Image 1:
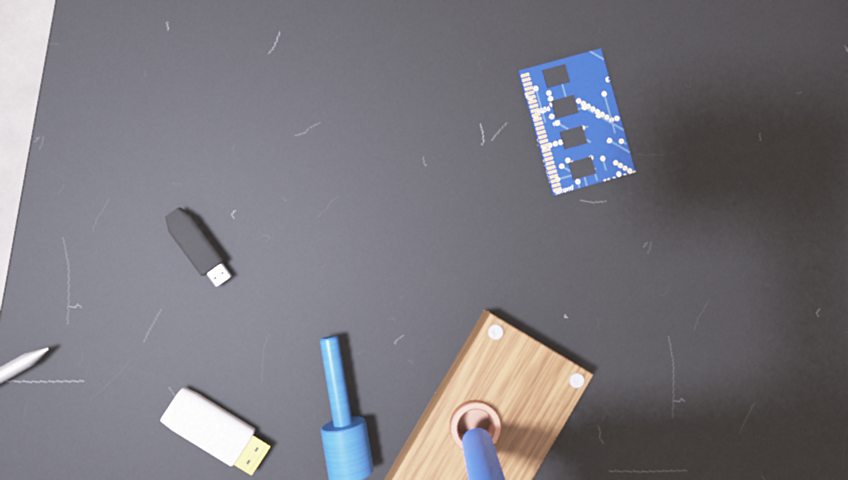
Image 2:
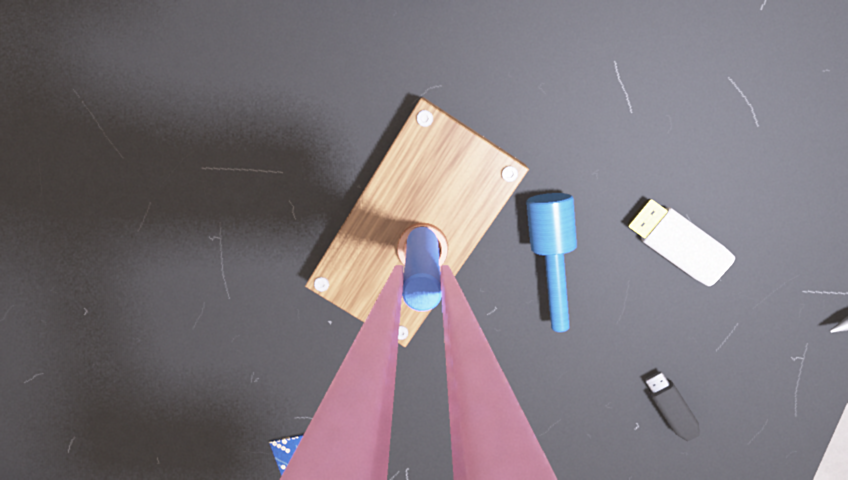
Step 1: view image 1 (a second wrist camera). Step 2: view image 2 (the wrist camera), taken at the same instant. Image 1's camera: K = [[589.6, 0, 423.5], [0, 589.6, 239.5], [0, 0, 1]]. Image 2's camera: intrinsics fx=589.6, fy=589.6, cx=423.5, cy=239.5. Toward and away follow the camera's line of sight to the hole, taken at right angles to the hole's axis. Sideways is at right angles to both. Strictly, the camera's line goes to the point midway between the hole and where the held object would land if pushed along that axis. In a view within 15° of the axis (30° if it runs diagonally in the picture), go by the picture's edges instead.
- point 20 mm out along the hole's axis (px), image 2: [418, 265]
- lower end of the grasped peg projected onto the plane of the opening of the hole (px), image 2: [422, 239]
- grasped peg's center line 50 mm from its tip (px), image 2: [421, 282]
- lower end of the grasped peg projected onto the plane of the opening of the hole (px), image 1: [475, 439]
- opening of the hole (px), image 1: [476, 428]
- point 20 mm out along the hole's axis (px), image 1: [484, 445]
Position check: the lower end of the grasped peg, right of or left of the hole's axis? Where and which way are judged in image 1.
left
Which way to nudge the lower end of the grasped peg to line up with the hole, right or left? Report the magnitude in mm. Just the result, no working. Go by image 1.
right, 2 mm
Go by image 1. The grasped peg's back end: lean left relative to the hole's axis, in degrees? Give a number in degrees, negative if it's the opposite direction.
4
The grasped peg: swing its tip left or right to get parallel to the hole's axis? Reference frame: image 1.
left
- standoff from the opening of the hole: 3 mm
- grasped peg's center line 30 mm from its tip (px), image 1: [484, 472]
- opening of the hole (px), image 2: [422, 249]
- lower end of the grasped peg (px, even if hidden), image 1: [477, 442]
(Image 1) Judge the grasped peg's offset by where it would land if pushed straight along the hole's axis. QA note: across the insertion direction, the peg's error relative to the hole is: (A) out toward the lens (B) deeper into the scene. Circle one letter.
B
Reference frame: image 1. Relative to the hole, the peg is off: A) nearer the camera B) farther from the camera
B
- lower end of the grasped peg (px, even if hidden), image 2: [422, 241]
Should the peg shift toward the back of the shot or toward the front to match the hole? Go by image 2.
Toward the back
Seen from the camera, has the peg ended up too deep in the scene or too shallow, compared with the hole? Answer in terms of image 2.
Too shallow
